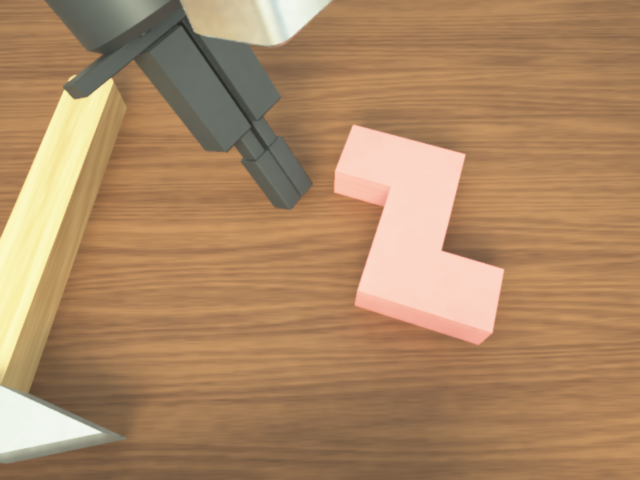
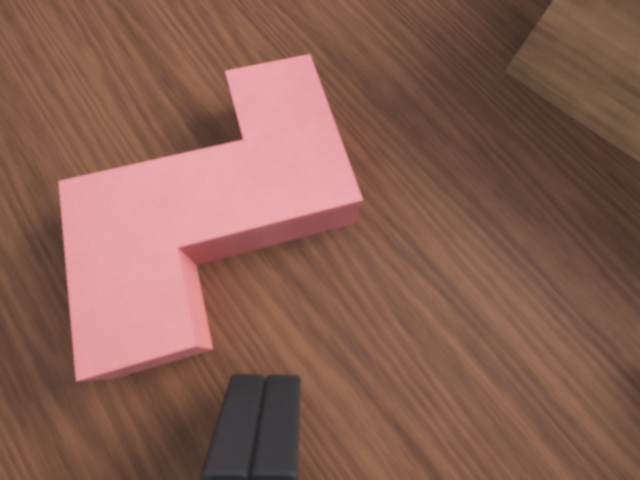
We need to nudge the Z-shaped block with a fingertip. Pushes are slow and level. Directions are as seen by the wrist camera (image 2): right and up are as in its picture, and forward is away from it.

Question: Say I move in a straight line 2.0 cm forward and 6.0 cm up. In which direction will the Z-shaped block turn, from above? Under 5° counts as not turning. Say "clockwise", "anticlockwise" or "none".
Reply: anticlockwise
